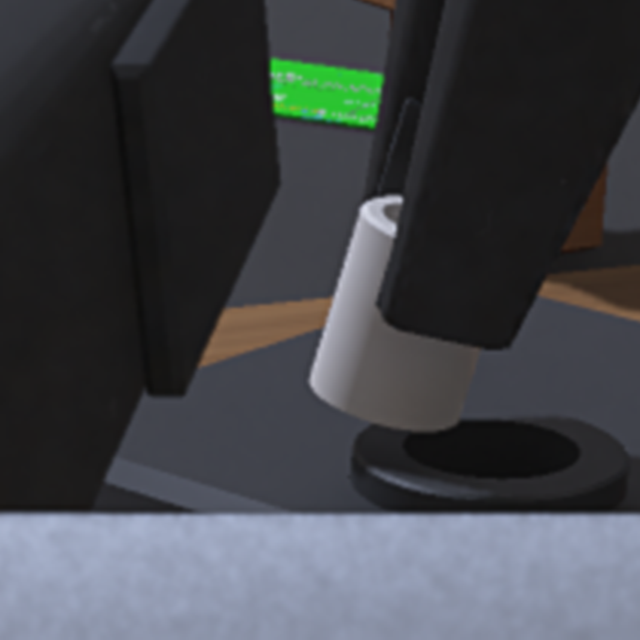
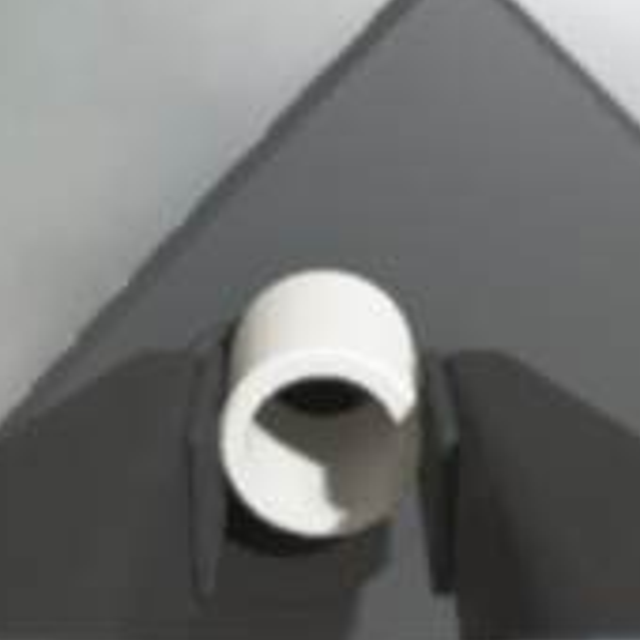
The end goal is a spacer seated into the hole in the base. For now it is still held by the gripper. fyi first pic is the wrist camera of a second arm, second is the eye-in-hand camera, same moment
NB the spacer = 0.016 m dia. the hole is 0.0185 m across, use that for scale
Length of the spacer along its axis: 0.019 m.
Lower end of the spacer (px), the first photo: (385, 397)
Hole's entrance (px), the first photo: (492, 448)
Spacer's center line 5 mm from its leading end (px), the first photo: (398, 353)
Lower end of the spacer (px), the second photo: (322, 356)
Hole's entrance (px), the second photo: (286, 465)
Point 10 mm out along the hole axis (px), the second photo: (290, 492)
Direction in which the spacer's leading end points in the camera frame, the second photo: [0.00, -0.36, 0.93]
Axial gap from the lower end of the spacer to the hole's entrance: 4.3 mm
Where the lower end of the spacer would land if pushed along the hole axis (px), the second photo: (319, 349)
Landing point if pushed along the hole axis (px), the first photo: (382, 437)
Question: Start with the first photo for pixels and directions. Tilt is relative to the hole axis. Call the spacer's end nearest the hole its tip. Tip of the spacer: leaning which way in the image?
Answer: Left
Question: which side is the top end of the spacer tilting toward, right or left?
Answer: right
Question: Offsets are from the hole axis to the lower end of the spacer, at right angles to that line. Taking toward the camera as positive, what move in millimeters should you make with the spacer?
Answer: 1.6 mm
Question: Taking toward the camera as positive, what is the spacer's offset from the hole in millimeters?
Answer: -1.6 mm
